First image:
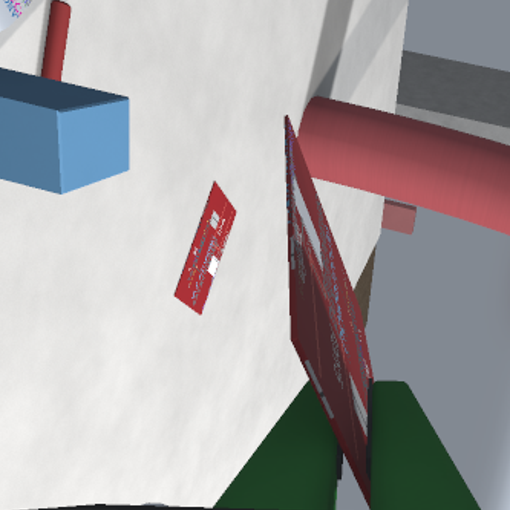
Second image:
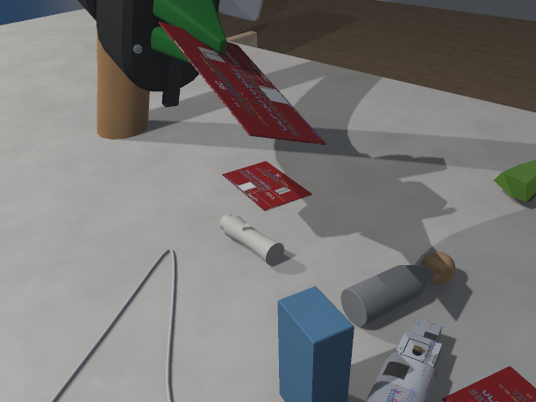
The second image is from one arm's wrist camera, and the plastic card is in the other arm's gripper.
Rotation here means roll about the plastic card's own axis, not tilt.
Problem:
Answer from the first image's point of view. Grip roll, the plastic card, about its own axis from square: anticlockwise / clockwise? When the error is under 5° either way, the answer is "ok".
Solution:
Anticlockwise
